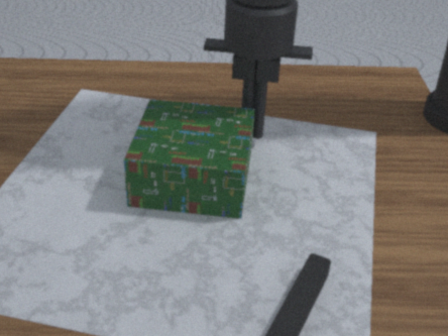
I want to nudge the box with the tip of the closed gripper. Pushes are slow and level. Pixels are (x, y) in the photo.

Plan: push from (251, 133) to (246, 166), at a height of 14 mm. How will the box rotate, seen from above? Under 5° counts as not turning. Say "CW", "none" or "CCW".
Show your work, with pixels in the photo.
In the photo, it goes mostly down.
The center of mass is at (193, 156). Projected to the push's height, it's at (193, 167).
The push's line passes right of the center of mass.
Pushing down, right of the center of mass, turns it clockwise.
Answer: CW
